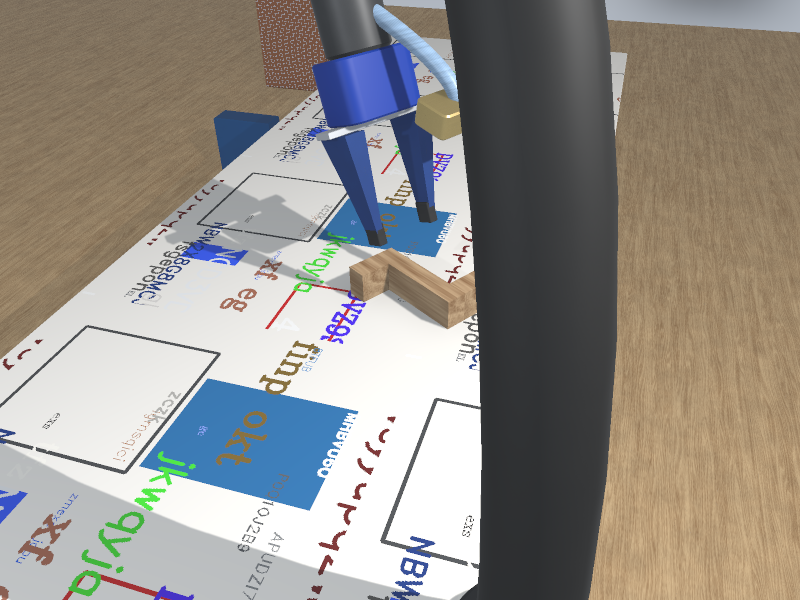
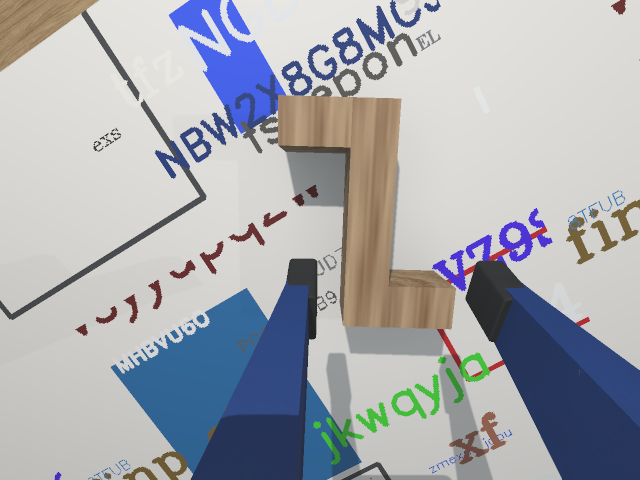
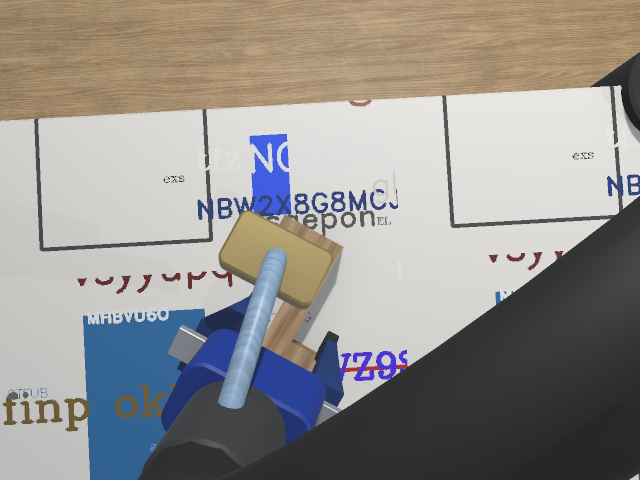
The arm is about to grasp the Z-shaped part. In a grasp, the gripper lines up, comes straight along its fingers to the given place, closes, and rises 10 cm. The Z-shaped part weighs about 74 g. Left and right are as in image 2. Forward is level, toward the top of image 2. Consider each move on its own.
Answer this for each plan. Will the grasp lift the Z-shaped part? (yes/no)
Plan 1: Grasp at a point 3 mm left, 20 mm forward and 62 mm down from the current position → yes
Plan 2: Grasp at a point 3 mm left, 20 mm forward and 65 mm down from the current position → yes
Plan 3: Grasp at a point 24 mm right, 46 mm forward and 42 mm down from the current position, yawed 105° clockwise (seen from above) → no
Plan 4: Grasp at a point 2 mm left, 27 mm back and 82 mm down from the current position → no
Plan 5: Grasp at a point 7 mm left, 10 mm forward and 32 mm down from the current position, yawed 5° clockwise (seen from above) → no
